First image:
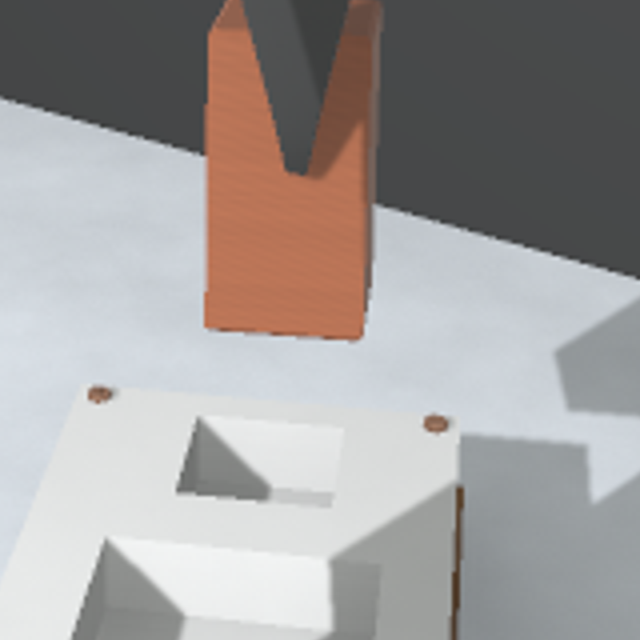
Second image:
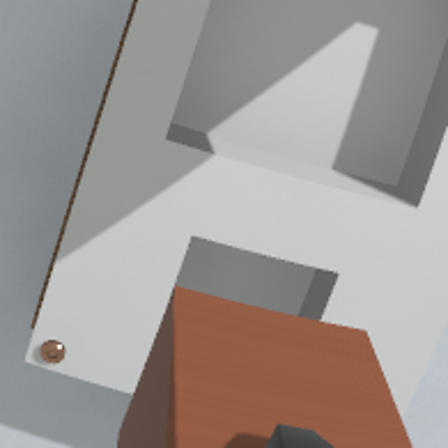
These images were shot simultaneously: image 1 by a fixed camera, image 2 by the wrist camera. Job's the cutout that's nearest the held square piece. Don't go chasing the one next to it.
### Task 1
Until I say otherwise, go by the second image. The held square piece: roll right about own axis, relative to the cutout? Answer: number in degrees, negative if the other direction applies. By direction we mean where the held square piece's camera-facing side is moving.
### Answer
0
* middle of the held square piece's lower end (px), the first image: (290, 308)
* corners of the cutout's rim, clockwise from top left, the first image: (197, 414), (343, 427), (331, 508), (175, 493)
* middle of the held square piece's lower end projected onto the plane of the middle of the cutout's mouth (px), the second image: (225, 283)
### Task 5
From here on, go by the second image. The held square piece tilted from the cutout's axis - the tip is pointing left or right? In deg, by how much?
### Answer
2° right
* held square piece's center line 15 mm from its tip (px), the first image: (292, 242)
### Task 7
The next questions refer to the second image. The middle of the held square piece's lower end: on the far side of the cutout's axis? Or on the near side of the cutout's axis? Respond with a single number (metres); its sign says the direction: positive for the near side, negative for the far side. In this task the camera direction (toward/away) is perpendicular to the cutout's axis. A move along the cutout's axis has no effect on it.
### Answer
0.0102
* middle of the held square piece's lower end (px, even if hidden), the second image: (239, 382)
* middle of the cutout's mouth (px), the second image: (242, 320)
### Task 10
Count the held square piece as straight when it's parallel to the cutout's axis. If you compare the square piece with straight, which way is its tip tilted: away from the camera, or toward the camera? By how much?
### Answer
Toward the camera, 4 degrees
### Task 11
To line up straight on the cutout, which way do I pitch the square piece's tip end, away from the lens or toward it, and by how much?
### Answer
Away from the lens, 4°
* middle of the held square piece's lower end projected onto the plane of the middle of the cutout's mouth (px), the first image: (287, 481)
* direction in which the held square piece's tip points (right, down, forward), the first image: [0.01, 0.96, 0.27]
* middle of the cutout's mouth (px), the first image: (261, 459)
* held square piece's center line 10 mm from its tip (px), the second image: (242, 417)
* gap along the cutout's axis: 0.0427 m
